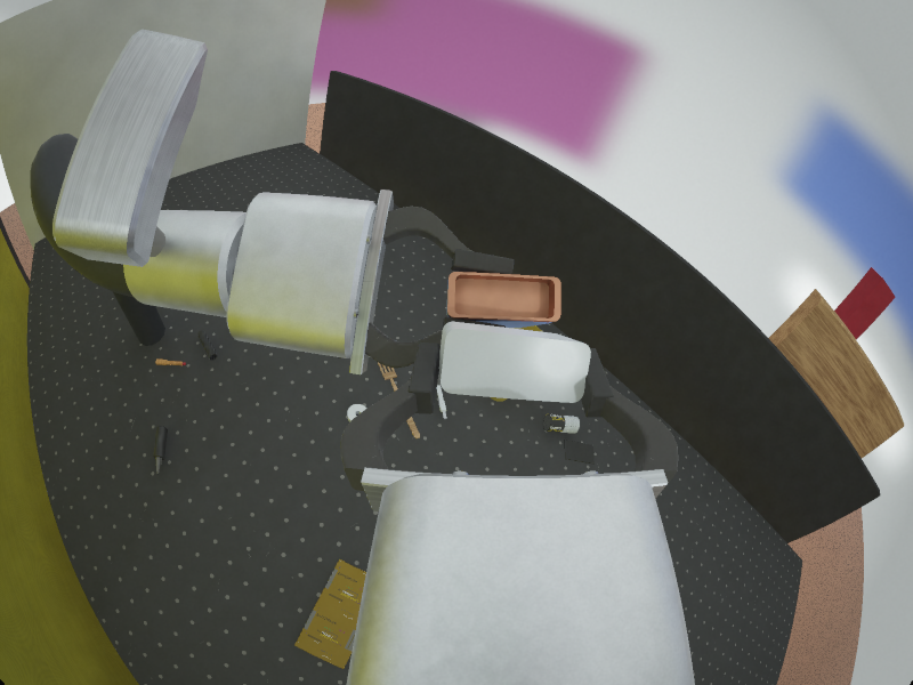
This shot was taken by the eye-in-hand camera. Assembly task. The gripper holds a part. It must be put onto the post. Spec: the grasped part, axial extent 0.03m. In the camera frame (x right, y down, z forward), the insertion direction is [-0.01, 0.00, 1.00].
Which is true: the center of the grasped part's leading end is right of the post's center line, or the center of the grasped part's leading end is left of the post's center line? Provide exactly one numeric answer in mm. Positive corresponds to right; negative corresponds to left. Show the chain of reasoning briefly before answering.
Leading end at (502, 353), post at (505, 296)
Gap along the axis ≈ 4.4 mm
Pushed straight on, it lands at (501, 353)
Its miss has a component of 4.5 px left
Scale that way ≈ 2.15 px/mm
Offset = 4.5 / 2.15 = 2.1 mm
So: -2.1
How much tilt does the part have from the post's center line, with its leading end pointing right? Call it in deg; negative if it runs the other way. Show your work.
Leading end at (502, 353)
20 mm back along its center line: (513, 362)
If it were straight, that would be at (510, 356)
The difference has a component of 3.2 px right
At about 2.52 px/mm, that's 3.2 / 2.52 = 1.3 mm
Its rear end leans asin(1.3 / 20) = 4° that way, so its leading end points left
So: -4
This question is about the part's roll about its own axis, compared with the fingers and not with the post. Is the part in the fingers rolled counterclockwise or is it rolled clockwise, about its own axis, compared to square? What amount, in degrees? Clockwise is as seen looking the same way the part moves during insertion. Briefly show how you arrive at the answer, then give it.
Across its leading end, its midline runs from (499, 379) to (506, 327)
Square in the fingers, that would run from (501, 379) to (504, 327)
So it's rolled about 5° clockwise
So: 5° clockwise
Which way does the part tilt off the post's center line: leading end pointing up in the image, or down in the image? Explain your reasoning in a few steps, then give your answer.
Leading end at (502, 353)
20 mm back along its center line: (513, 362)
If it were straight, that would be at (510, 356)
The difference has a component of 6.6 px down in the image
At about 2.56 px/mm, that's 6.6 / 2.56 = 2.6 mm
Its rear end leans asin(2.6 / 20) = 7° that way, so its leading end points up in the image
So: up
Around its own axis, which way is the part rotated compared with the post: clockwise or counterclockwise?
clockwise
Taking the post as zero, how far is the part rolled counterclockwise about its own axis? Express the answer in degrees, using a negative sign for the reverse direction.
-4
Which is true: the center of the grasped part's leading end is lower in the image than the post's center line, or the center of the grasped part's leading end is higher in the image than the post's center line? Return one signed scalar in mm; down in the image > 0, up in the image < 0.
26.2
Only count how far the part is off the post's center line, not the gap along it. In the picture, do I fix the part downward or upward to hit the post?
Fix it upward in the picture.
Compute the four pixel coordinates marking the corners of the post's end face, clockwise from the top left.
(448, 271), (561, 277), (560, 321), (447, 316)
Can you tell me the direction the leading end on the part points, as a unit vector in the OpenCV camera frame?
[-0.08, -0.13, 0.99]
